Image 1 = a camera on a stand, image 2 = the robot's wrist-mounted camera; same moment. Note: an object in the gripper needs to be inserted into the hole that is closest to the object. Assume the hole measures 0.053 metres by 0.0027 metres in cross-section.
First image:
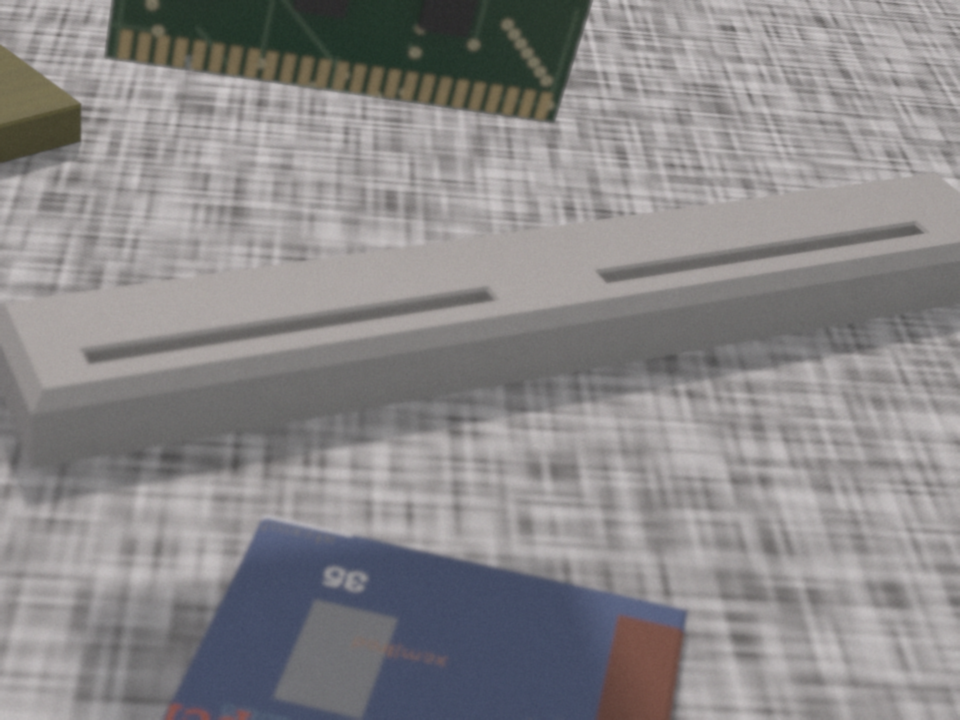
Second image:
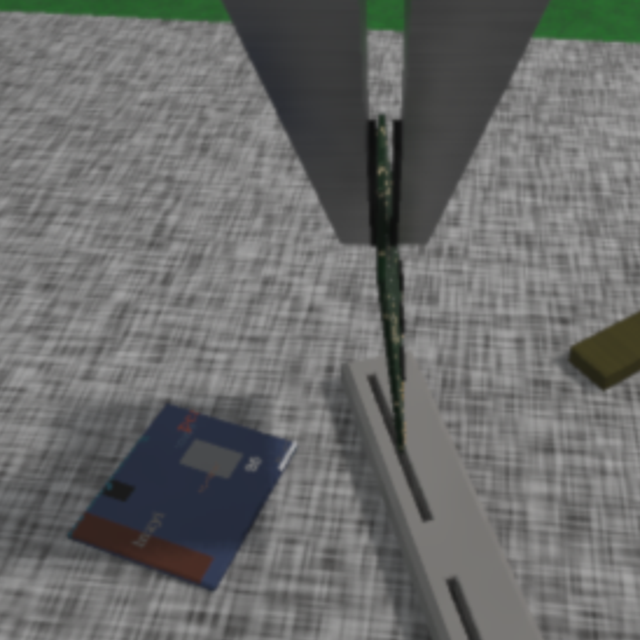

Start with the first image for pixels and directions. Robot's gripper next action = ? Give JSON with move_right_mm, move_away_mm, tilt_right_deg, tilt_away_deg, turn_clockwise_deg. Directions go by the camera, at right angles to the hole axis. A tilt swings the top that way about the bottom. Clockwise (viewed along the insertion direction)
{"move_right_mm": -2.3, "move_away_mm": -0.7, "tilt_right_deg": -7, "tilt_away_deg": 4, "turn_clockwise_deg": -17}
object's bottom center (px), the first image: [335, 89]
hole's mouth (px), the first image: [298, 323]
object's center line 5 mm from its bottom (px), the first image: [344, 51]
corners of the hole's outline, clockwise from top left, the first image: [83, 349], [487, 287], [495, 298], [89, 362]
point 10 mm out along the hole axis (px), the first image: [303, 253]
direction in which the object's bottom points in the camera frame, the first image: [-0.24, 0.76, 0.60]
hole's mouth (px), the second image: [396, 441]
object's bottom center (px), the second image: [400, 364]
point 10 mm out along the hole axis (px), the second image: [397, 416]
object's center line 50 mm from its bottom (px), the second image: [384, 215]
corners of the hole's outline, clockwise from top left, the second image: [365, 374], [374, 372], [432, 518], [422, 521]
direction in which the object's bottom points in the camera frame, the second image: [0.08, 0.71, 0.70]
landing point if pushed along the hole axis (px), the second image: [398, 447]
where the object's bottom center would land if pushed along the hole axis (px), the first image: [317, 321]
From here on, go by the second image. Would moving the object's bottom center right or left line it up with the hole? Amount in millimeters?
left, 0.5 mm
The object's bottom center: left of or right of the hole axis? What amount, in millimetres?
right, 0.5 mm
